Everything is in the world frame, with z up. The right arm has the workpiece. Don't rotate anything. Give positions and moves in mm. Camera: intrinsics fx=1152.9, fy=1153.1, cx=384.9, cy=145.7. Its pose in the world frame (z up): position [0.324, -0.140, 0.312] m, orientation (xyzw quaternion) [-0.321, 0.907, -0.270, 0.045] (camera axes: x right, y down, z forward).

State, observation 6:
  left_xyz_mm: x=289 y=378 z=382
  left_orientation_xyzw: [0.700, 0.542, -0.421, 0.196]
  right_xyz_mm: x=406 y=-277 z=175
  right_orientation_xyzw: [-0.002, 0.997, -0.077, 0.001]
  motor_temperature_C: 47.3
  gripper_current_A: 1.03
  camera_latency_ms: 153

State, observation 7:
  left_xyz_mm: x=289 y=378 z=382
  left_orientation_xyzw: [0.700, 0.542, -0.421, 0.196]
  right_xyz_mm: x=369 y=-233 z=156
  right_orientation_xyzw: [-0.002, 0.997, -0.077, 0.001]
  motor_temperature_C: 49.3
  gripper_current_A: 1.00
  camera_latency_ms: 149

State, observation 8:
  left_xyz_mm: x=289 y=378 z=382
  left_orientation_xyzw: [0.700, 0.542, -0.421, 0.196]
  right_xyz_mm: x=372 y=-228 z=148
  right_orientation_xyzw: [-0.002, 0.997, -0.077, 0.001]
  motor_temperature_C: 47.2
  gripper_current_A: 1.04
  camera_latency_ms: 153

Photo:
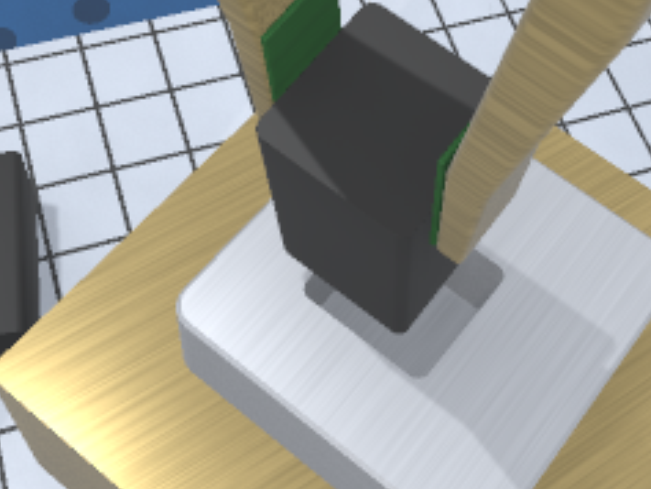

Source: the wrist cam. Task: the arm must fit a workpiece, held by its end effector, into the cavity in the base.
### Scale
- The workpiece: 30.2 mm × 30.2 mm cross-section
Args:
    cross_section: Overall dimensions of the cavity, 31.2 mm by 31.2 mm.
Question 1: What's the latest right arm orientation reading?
[-0.002, 0.997, -0.077, 0.001]
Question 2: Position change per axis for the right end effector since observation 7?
x=3 y=5 z=-8
